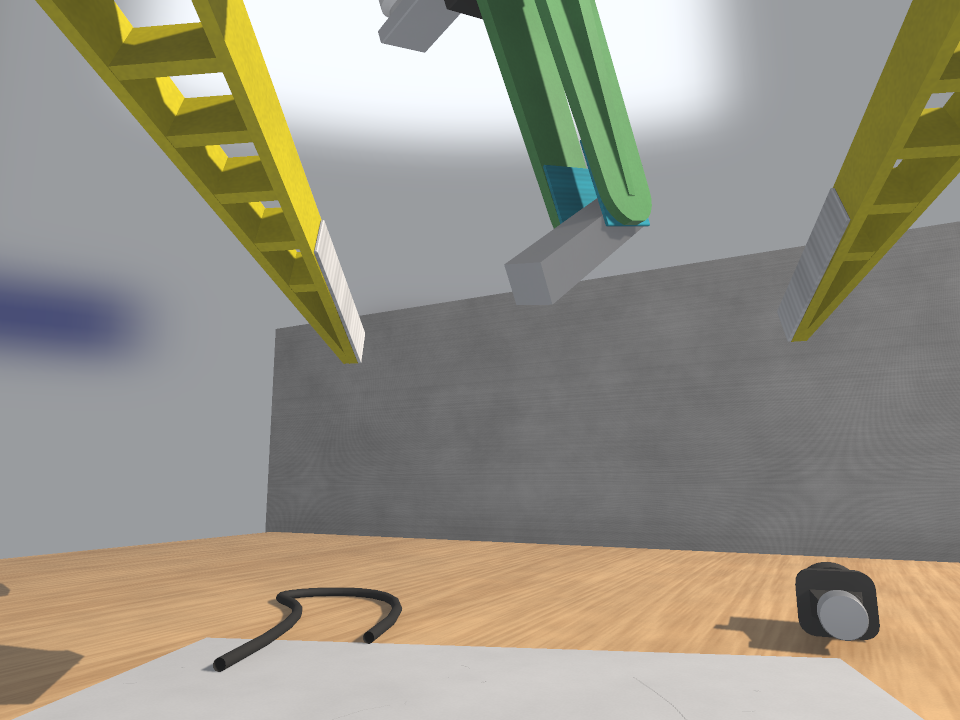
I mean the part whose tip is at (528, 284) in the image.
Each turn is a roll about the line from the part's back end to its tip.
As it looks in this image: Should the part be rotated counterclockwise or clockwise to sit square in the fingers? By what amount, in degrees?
20 deg counterclockwise
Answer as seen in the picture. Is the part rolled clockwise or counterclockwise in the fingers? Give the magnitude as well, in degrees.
20 deg clockwise
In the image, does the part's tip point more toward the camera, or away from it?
Toward
